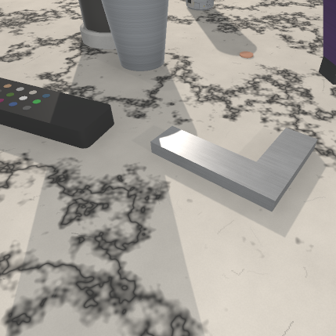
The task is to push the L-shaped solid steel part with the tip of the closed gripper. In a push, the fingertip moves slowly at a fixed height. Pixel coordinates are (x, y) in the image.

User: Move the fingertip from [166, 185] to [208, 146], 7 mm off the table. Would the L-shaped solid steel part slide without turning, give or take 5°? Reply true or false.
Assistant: false
